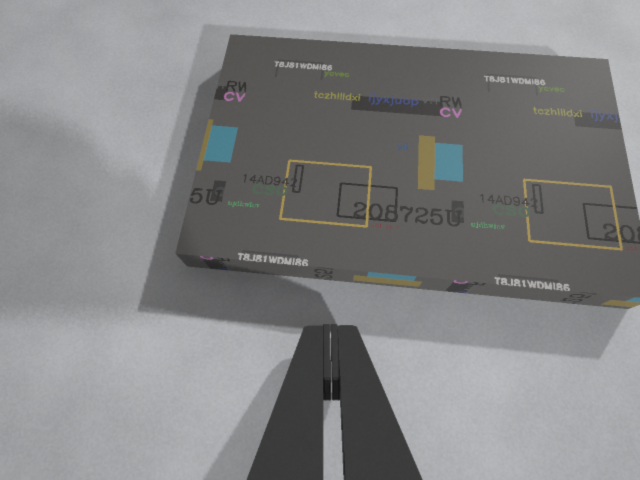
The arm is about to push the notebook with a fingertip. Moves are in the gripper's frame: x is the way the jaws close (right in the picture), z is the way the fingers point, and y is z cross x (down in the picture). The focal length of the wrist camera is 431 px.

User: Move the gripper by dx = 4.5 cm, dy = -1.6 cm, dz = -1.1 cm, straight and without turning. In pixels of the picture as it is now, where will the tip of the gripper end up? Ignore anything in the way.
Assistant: [527, 301]

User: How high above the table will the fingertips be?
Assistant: 2.4 cm

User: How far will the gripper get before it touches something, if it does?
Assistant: All the way
